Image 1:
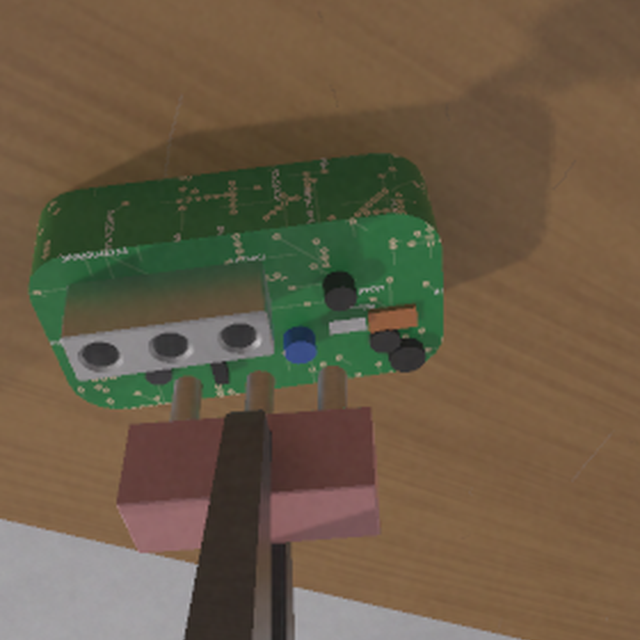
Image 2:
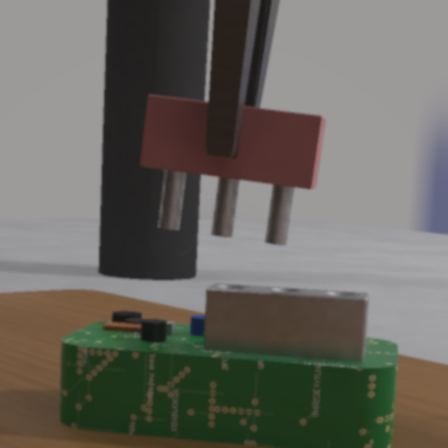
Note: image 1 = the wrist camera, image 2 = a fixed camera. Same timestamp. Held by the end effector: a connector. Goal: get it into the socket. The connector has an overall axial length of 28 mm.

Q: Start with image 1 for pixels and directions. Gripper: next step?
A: Swing the connector's back end 5 degrees to the right, pivoting on its leading end. Move the connector 14.9 mm to the left and 3.3 mm further from the camera. Then push it straight in.

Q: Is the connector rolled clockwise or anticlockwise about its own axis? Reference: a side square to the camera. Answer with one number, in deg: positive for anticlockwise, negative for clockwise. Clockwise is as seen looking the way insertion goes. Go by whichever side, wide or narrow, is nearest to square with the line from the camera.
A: 11
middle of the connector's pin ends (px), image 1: (260, 380)
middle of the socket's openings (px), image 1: (170, 348)
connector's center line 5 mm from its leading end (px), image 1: (259, 402)
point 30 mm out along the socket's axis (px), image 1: (168, 487)
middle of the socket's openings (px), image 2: (288, 290)
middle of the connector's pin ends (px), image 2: (221, 236)
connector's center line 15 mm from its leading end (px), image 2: (230, 167)
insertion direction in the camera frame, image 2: [-0.04, 0.99, 0.15]
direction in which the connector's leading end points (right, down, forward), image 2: [-0.13, 0.98, 0.17]
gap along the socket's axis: 11.1 mm
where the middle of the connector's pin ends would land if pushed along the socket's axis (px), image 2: (219, 286)
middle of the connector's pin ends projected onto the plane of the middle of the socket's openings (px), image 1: (257, 333)

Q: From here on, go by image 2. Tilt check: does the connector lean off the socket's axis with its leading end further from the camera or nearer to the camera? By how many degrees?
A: further, 1 degree
